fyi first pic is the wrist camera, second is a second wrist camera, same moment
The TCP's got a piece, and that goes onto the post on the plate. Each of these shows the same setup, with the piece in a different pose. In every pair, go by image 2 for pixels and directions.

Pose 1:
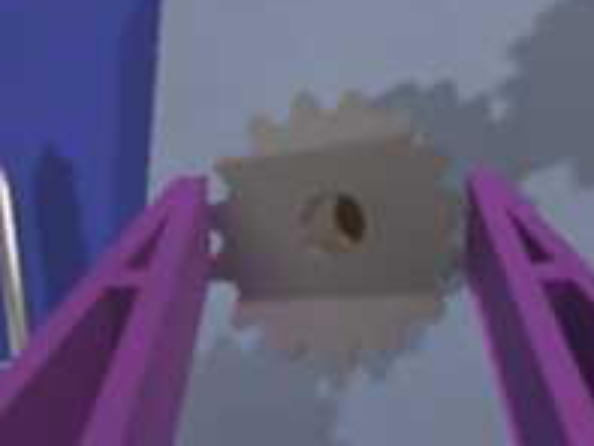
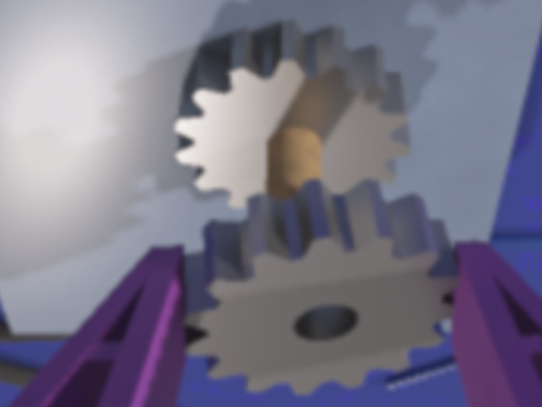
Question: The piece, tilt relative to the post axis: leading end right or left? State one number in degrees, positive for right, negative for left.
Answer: -7

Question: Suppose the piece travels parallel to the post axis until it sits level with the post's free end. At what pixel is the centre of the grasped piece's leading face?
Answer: (316, 236)

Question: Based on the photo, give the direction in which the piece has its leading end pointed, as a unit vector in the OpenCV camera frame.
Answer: [-0.15, -0.67, 0.73]

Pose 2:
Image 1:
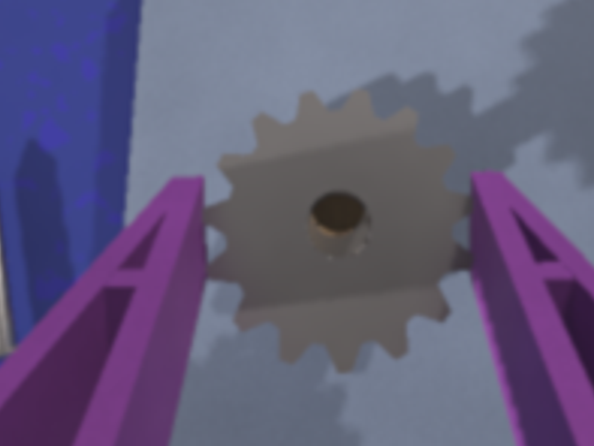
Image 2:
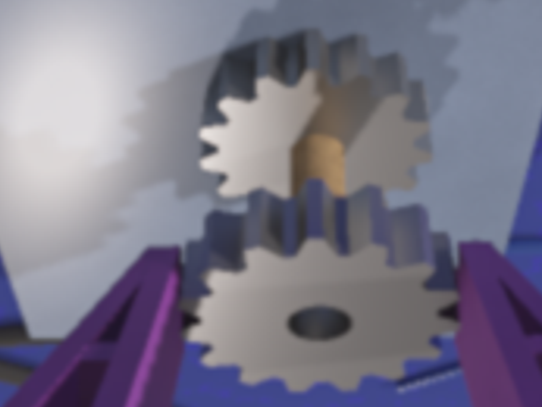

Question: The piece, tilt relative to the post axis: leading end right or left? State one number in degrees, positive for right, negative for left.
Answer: 0

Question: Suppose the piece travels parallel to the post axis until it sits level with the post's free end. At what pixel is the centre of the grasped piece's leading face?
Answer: (318, 237)

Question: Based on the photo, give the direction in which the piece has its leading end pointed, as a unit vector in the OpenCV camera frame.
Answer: [-0.02, -0.68, 0.74]

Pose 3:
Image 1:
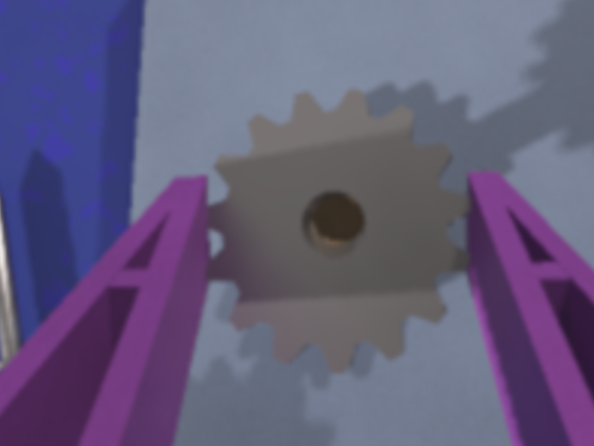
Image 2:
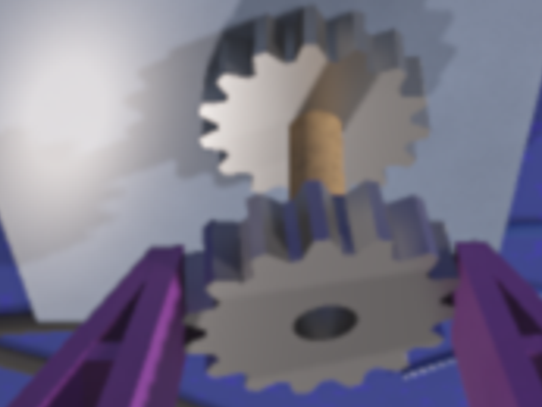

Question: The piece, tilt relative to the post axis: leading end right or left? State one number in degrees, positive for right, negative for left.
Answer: -7

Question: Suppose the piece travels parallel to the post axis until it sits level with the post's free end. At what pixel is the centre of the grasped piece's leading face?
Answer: (315, 215)

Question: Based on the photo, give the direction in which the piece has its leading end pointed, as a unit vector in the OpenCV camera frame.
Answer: [-0.14, -0.68, 0.72]

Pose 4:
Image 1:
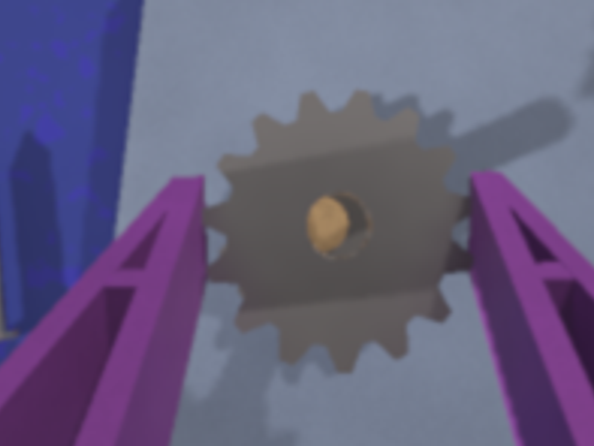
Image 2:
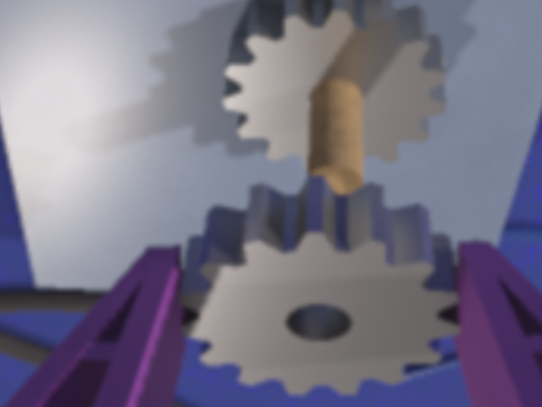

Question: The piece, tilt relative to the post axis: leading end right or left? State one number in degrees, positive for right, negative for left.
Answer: 0

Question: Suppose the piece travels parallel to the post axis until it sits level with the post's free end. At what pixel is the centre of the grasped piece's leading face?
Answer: (321, 183)

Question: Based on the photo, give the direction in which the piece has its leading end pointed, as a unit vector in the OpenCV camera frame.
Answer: [0.01, -0.65, 0.76]

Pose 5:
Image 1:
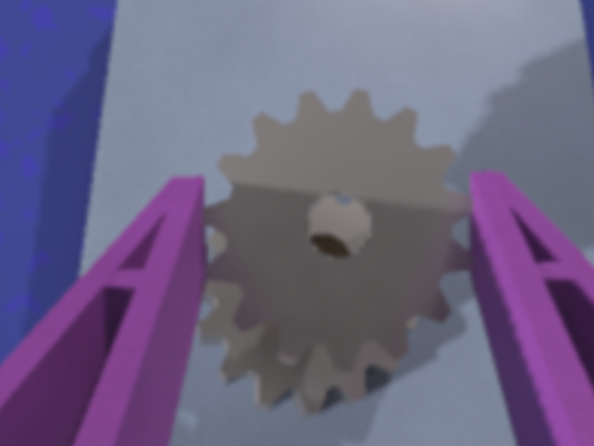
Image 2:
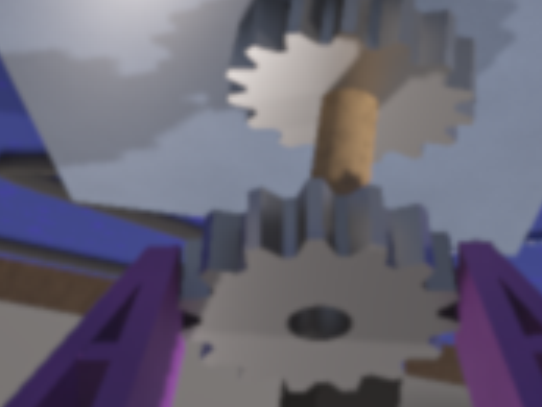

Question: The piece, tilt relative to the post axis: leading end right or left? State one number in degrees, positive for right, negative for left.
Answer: -7

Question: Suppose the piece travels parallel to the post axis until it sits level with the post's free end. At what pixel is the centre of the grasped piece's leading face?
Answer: (323, 229)

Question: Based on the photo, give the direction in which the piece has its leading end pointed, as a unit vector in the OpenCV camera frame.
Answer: [-0.02, -0.68, 0.74]

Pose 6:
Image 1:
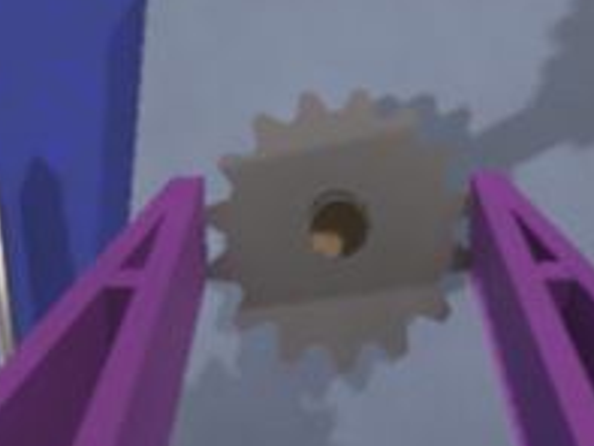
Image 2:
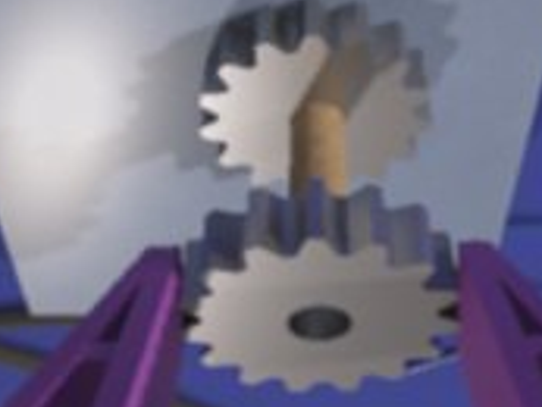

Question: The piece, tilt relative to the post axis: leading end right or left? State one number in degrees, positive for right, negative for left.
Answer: 0

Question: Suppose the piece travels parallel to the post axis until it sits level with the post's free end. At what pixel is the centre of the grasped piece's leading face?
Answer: (317, 216)

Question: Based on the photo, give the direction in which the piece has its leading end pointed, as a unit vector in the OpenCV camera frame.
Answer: [-0.02, -0.68, 0.74]
